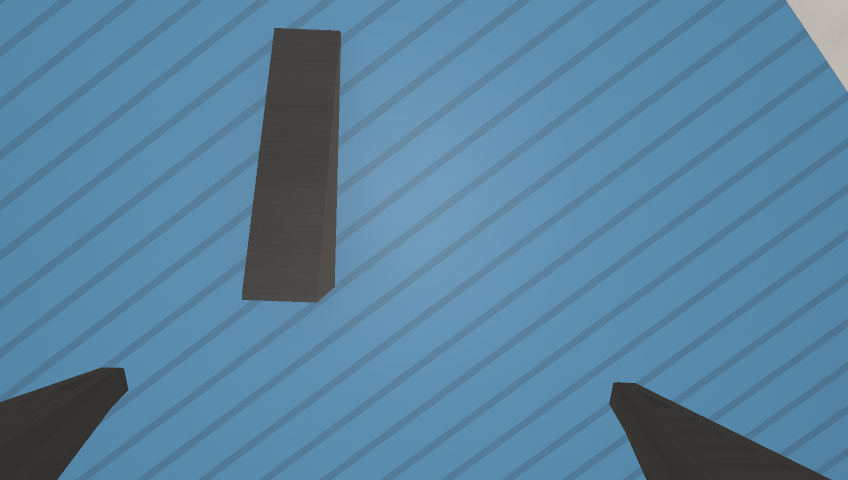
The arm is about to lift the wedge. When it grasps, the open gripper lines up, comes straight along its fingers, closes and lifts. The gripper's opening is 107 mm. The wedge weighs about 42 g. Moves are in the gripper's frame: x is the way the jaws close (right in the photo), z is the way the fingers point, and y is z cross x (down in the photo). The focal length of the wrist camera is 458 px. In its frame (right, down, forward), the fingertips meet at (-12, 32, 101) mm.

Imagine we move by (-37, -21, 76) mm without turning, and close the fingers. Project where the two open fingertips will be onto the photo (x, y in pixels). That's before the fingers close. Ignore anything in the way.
(143, 197) and (438, 207)

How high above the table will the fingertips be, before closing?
20 mm

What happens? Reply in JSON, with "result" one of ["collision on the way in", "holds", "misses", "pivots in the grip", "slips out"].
{"result": "holds"}

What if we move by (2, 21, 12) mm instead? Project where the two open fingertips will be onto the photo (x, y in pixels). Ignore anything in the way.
(174, 420) and (586, 432)

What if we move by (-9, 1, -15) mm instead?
(30, 432) and (593, 448)

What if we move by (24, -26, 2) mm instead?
(227, 270) and (739, 286)

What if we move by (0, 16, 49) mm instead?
(225, 331) and (546, 341)

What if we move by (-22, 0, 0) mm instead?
(26, 376) and (512, 390)

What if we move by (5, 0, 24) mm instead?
(200, 325) and (596, 337)
